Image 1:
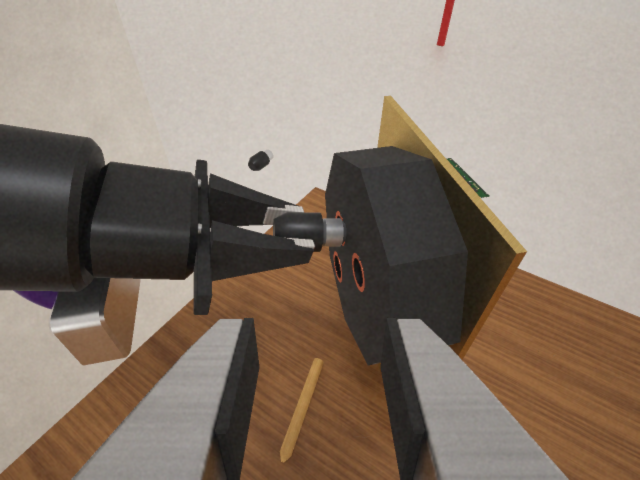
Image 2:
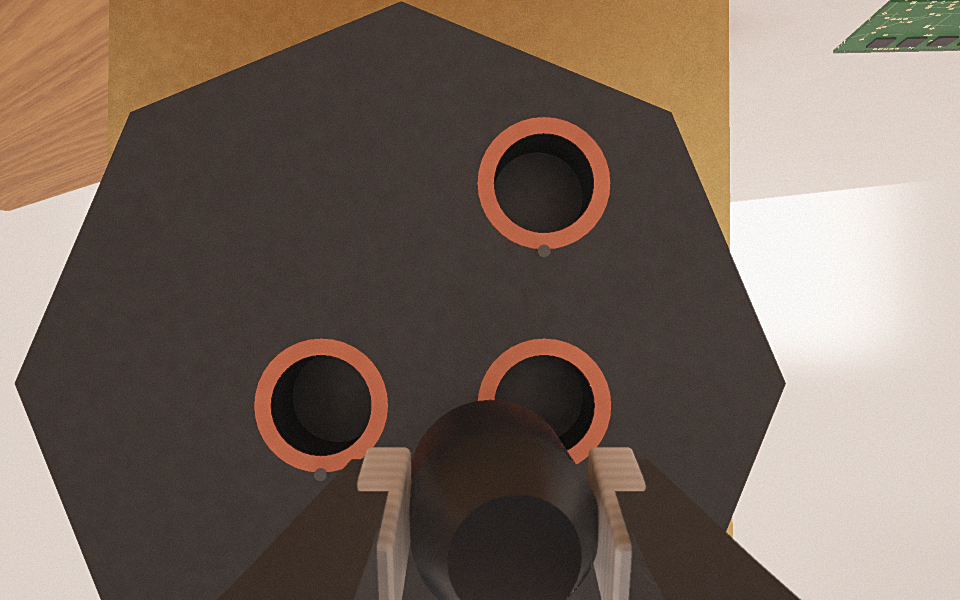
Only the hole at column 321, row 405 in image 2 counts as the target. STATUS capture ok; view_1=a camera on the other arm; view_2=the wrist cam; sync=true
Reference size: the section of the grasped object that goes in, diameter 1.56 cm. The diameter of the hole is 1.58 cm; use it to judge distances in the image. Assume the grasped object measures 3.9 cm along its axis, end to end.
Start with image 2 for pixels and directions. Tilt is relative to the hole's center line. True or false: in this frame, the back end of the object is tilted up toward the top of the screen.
False
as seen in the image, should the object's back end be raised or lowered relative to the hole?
it should be raised.
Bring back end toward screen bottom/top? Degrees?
Toward screen top, 8°
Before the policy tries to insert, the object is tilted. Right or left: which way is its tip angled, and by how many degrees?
Left, 5 degrees
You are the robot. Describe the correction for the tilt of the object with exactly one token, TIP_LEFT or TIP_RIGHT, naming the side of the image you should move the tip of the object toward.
TIP_RIGHT
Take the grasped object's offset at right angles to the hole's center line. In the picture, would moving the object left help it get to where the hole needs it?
Yes
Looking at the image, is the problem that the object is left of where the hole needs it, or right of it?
It's right of it.
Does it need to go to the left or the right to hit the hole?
left
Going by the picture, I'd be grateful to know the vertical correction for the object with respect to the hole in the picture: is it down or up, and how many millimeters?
Up, 6.3 mm
